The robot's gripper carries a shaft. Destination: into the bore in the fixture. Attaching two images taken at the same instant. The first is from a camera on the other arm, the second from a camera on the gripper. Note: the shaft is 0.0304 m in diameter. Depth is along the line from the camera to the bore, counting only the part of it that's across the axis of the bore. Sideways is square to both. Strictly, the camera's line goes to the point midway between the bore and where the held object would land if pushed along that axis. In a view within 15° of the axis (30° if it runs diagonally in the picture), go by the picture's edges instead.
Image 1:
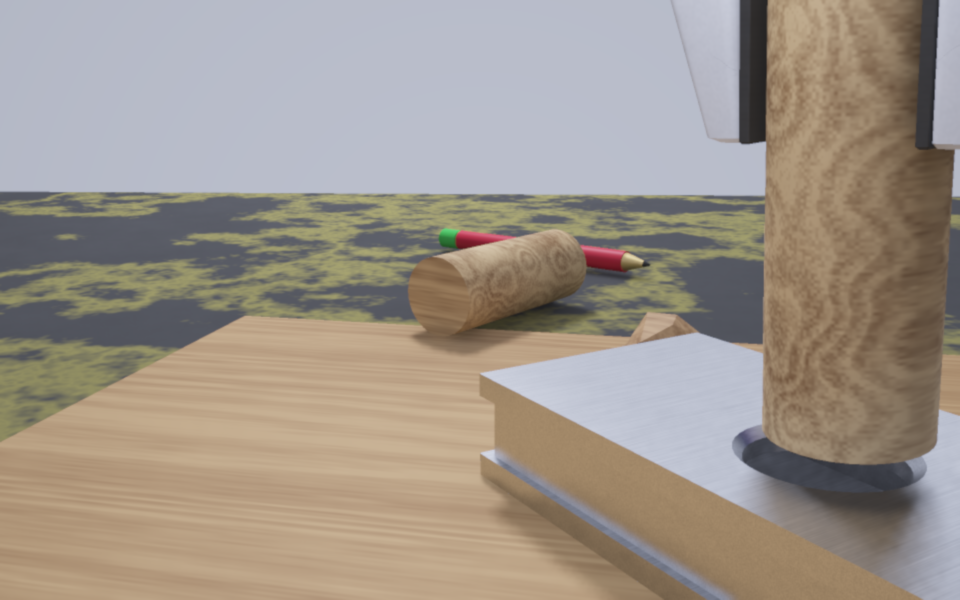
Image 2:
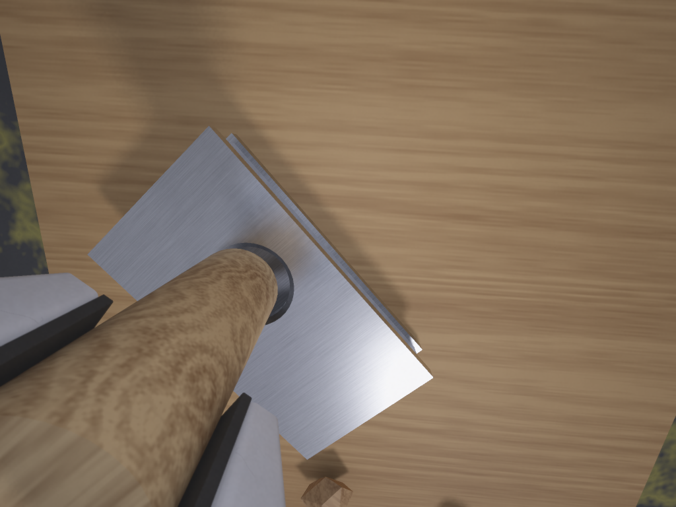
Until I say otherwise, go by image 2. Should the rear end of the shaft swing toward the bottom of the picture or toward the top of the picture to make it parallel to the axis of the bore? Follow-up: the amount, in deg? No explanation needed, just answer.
Down, 1°
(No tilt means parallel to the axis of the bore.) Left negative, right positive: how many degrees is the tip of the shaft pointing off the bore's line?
-3°
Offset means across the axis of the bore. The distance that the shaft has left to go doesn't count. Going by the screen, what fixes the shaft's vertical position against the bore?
Bring it lower
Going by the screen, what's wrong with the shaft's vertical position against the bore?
It's high
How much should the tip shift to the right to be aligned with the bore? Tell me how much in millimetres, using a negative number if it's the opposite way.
3
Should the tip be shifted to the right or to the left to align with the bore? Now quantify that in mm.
Right, 3 mm
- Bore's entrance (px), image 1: (826, 453)
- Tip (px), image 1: (846, 430)
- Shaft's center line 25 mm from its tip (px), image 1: (851, 301)
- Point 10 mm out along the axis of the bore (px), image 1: (830, 403)
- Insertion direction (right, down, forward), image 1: [0.01, 0.97, 0.23]
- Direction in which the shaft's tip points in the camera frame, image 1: [0.06, 0.97, 0.24]
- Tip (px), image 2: (236, 288)
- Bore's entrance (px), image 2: (249, 286)
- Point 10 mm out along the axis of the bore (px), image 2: (240, 296)
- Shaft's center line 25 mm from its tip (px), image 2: (210, 318)
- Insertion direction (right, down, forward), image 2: [0.05, -0.27, 0.96]
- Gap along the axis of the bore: 5 mm
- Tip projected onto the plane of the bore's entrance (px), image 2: (241, 283)
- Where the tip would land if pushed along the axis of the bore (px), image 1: (844, 456)
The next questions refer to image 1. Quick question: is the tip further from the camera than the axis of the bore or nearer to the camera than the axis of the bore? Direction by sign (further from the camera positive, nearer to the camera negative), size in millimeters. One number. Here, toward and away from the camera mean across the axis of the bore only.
0
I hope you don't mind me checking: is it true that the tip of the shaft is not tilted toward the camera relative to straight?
Yes
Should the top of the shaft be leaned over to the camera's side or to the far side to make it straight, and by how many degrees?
To the far side, 2 degrees.
